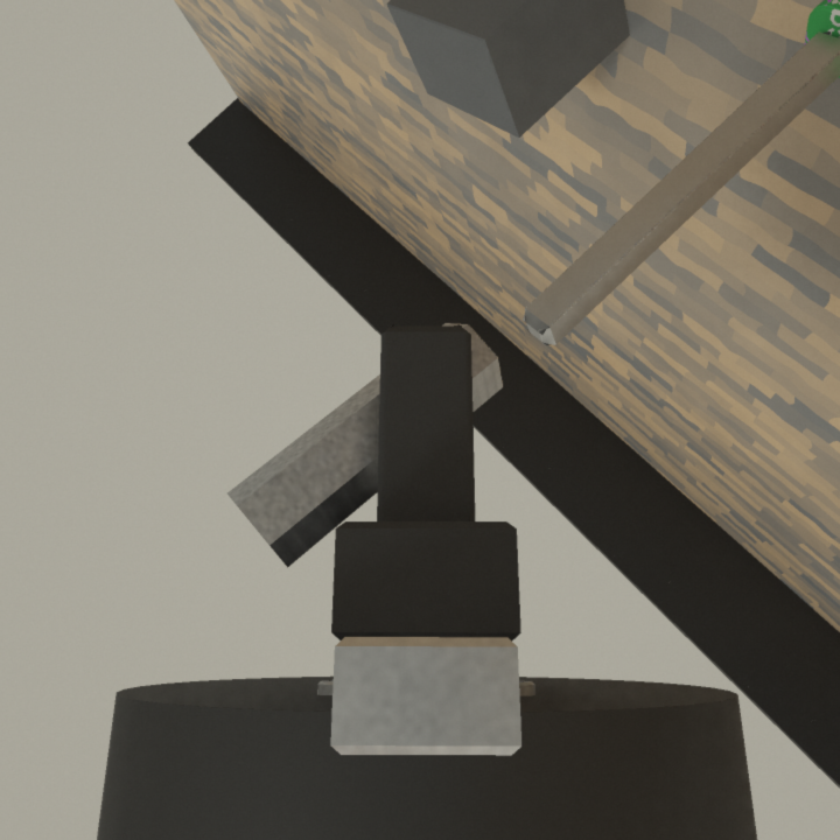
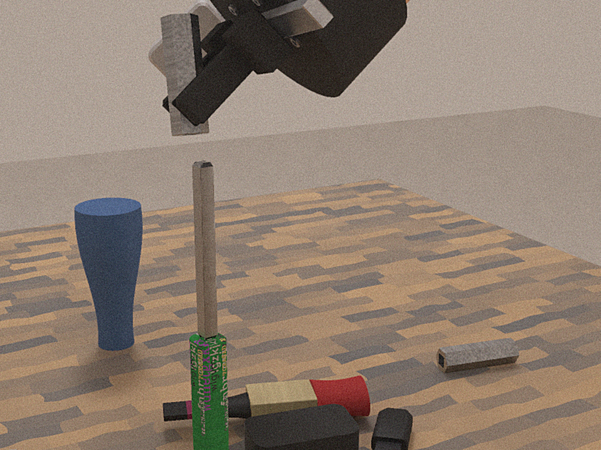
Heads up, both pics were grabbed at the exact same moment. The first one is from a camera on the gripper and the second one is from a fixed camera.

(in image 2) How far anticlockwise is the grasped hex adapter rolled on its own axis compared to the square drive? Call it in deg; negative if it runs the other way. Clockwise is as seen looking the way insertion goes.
+3
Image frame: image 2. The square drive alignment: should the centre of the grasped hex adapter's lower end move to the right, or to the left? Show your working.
Leading end at [190, 134], square drive at [202, 161]
Gap along the axis ≈ 10.5 mm
Pushed straight on, it lands at [191, 160]
Its miss has a component of 11.0 px to the left
Scale that way ≈ 2.54 px/mm
Offset = 11.0 / 2.54 = 4.3 mm
Final answer: right
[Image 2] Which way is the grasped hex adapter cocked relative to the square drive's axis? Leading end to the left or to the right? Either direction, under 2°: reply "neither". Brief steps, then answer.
Leading end at [190, 134]
30 mm back along its center line: [183, 58]
If it were straight, that would be at [188, 57]
The difference has a component of 5.0 px to the left
At about 2.6 px/mm, that's 5.0 / 2.6 = 1.9 mm
Its back end leans asin(1.9 / 30) = 4° that way, so its leading end points to the right
Final answer: right
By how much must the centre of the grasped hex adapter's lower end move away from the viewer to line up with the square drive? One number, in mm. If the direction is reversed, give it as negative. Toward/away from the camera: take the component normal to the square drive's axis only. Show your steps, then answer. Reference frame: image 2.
Image 2: leading end at [190, 134], square drive at [202, 161]
Image 1: leading end at [475, 353], square drive at [534, 332]
Let g be the gap along the axis, d the offset away from image 2's camera, and s the offset to the right in image 2
s ≈ -4.3 mm
In image 2 it looks 10.8 mm out along the axis: 0.97 g + 0.23 d = 10.8
In image 1 it looks 9.6 mm out along the axis: 0.97 g - 0.24 d = 9.6
Solving: g = 10.5 mm, d = 2.6 mm
Final answer: -2.6
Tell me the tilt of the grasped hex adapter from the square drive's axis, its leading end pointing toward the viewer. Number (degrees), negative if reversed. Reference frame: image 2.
+14
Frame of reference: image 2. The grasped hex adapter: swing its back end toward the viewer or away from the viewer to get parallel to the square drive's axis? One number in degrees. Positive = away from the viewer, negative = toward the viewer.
-14
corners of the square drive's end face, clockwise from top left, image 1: [521, 317], [541, 332], [547, 348], [527, 332]
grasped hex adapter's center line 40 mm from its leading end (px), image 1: [288, 504]
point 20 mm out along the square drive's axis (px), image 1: [451, 410]
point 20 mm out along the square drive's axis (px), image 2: [201, 111]
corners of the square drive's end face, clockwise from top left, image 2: [193, 161], [204, 159], [211, 162], [200, 164]
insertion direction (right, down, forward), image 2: [0.00, 0.95, 0.30]
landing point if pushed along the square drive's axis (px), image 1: [519, 312]
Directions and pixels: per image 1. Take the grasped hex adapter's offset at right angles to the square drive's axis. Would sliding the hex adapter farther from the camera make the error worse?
No
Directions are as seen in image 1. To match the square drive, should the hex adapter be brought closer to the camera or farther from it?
Farther
